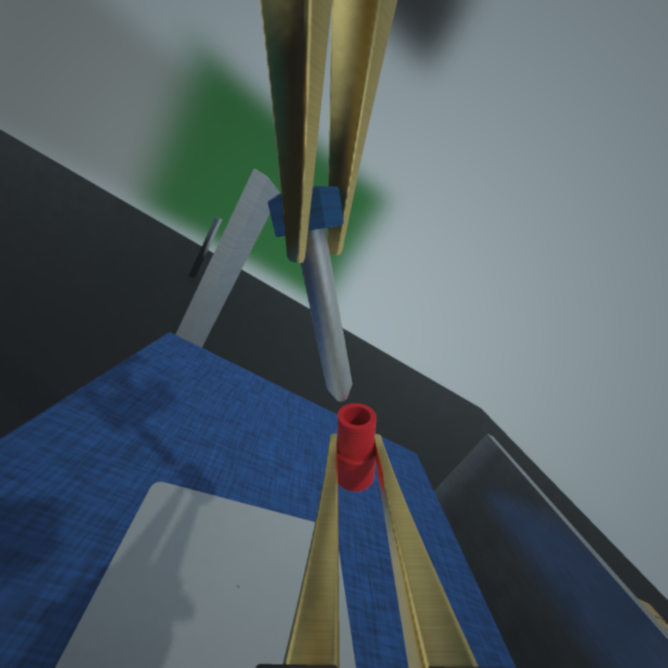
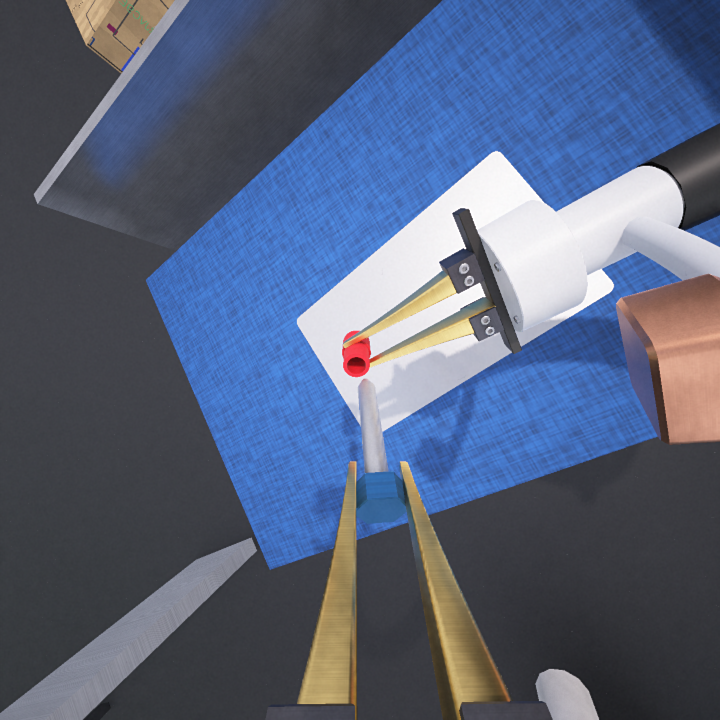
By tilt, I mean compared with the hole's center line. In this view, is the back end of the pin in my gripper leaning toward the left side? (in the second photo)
No
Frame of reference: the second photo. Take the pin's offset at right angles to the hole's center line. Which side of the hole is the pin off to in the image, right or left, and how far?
Right, 5.5 mm
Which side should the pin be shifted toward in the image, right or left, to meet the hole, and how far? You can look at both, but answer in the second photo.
Left, 5.5 mm
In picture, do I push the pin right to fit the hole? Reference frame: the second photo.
No
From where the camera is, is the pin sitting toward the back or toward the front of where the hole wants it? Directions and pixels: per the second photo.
back
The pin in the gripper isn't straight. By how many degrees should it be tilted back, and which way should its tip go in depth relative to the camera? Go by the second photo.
10°, tip away from the camera
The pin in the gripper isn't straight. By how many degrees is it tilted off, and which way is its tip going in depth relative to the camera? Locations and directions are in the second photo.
10°, tip toward the camera
